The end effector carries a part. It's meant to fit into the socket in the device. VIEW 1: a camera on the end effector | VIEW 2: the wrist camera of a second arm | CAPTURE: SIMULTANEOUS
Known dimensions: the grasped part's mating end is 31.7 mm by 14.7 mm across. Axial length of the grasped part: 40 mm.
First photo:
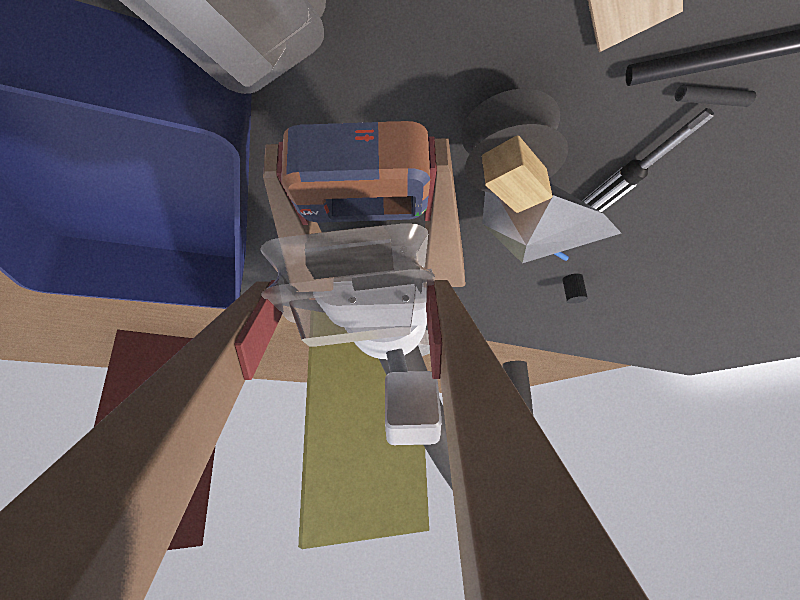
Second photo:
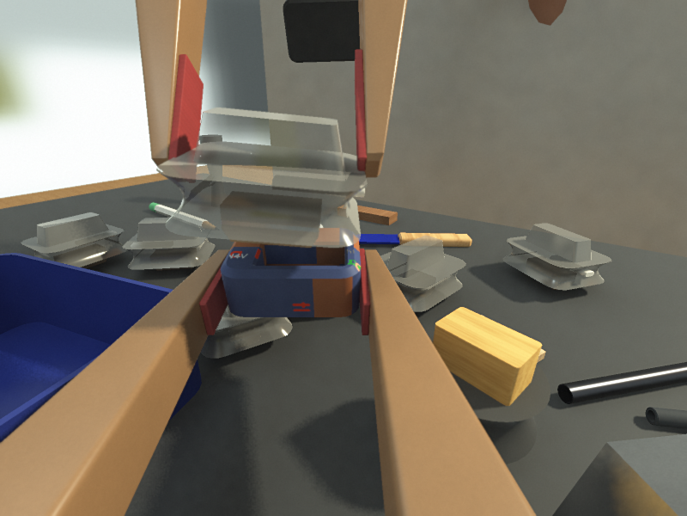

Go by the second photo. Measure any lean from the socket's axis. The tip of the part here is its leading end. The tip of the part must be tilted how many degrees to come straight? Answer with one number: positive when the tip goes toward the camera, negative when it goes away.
-3°
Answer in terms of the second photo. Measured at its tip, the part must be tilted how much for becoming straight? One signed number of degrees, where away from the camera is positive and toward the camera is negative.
+3°
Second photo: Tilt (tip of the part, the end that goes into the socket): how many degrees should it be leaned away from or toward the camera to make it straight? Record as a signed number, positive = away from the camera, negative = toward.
3°
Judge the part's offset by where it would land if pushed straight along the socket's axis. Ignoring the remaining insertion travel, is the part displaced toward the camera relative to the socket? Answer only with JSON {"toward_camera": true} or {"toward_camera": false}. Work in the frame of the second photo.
{"toward_camera": true}
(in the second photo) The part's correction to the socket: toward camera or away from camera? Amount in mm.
Away from camera, 3 mm.
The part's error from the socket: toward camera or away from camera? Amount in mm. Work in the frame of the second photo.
Toward camera, 3 mm.
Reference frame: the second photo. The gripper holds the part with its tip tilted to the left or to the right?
The tip is tilted to the left.
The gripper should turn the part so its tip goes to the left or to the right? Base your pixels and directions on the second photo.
So the tip goes to the right.
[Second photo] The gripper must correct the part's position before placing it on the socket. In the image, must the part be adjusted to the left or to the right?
To the right
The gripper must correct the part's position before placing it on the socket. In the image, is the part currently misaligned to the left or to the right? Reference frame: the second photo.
To the left
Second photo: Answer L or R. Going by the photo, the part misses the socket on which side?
L
